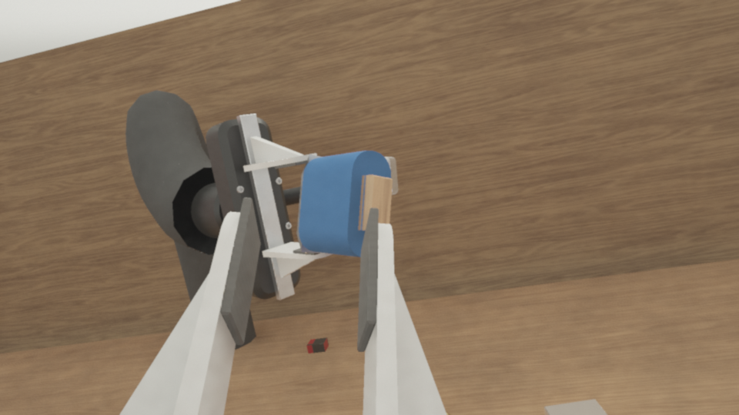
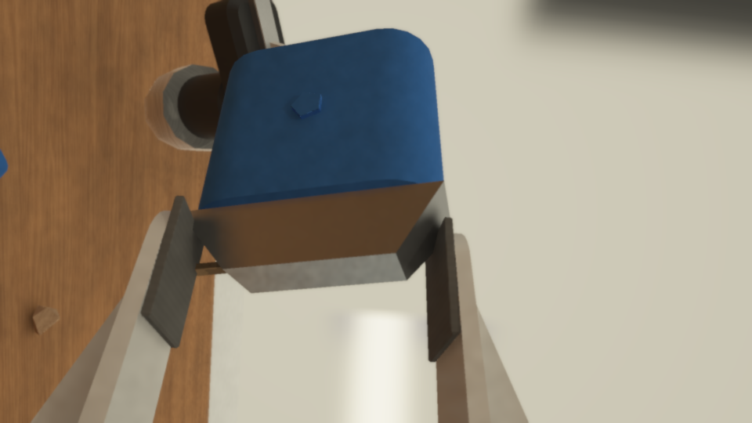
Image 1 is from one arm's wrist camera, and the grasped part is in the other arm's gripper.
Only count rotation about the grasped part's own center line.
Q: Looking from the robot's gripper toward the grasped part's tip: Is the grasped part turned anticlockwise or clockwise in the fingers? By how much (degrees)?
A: 19 degrees anticlockwise
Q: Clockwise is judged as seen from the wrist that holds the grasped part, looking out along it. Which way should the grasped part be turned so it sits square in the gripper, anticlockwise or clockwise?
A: Clockwise
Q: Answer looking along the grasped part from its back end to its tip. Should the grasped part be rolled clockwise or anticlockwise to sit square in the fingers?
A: Clockwise
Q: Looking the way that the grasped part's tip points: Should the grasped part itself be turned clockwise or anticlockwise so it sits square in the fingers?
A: Clockwise
